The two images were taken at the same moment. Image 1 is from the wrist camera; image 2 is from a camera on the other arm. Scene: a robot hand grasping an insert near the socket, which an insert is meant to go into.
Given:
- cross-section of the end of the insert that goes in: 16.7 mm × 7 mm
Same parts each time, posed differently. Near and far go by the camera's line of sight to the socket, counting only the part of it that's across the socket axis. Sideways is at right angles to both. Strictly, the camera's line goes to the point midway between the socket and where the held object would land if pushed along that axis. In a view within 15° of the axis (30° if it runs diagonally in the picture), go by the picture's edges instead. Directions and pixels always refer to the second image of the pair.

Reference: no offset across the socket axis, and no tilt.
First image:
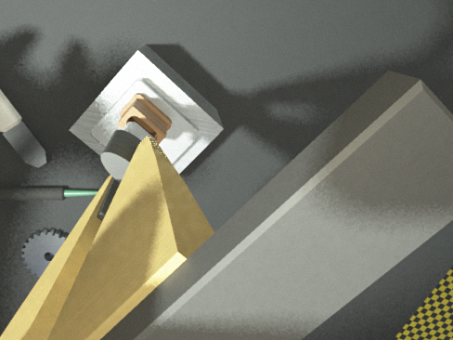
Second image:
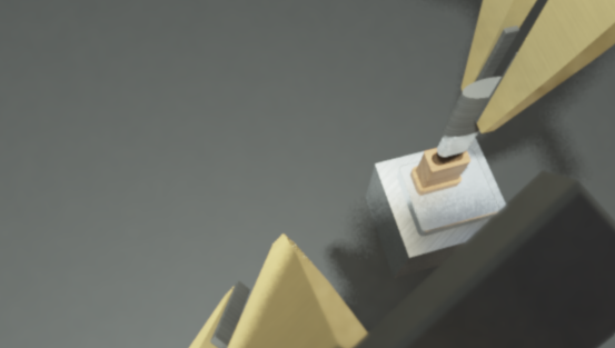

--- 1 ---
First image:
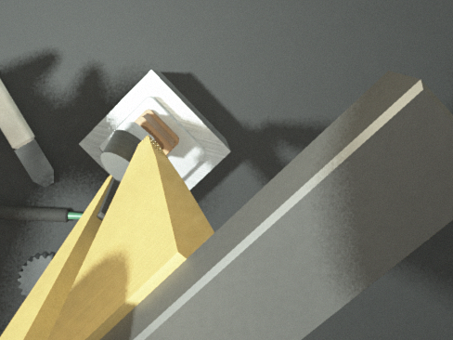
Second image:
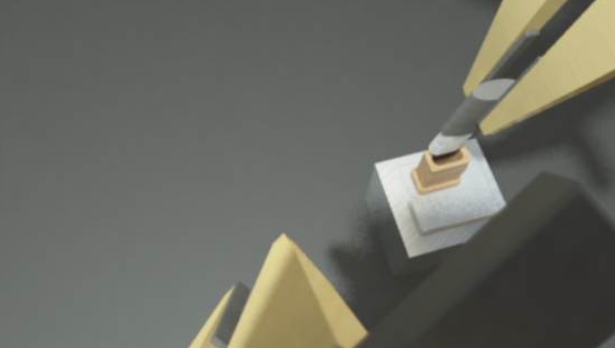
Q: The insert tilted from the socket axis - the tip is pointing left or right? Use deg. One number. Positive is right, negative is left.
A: -8.8

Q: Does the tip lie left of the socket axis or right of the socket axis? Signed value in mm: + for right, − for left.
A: -4.2

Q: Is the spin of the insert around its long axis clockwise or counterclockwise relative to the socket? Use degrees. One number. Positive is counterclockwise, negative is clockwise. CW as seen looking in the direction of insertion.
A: 2.6

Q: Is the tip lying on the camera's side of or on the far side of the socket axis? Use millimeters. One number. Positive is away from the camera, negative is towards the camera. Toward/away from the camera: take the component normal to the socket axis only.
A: -3.1

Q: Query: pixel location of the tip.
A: (443, 147)

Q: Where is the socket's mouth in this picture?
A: (447, 156)

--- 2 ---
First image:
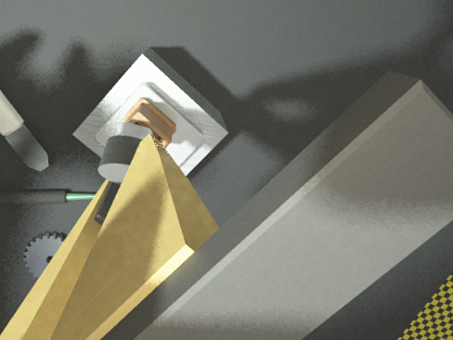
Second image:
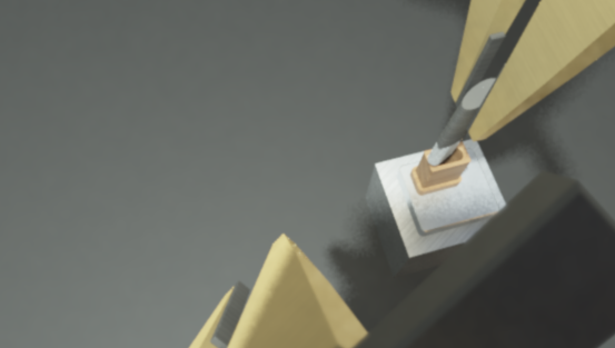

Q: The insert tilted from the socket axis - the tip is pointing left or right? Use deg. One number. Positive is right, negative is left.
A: -3.0

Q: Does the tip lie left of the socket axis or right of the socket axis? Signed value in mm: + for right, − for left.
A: -3.9

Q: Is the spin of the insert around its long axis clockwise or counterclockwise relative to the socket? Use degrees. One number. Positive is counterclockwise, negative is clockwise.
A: 25.4

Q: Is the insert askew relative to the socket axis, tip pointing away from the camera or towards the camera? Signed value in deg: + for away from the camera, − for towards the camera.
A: -3.4

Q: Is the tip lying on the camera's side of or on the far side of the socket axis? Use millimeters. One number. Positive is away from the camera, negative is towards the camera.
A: -4.9

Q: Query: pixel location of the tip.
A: (439, 154)

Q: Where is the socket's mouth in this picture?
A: (447, 156)

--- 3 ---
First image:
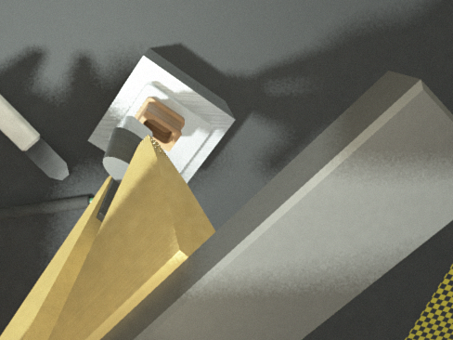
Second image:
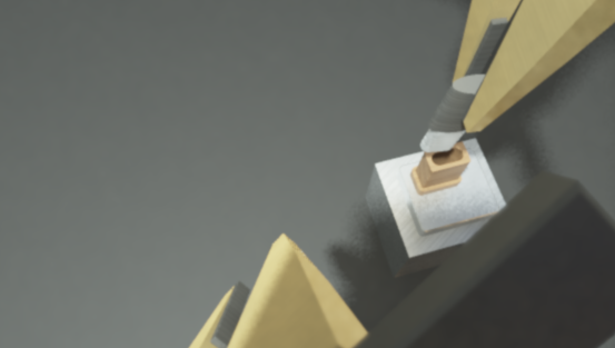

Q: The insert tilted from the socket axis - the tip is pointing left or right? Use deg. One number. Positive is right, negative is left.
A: -4.9

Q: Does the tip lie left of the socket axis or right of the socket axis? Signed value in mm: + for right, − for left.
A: -7.7

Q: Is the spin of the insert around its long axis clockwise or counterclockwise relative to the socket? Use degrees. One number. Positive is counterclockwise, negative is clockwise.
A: -7.7

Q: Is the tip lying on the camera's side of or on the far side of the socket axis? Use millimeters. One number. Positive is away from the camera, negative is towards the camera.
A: -7.7

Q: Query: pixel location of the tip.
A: (436, 145)

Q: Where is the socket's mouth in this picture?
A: (447, 156)
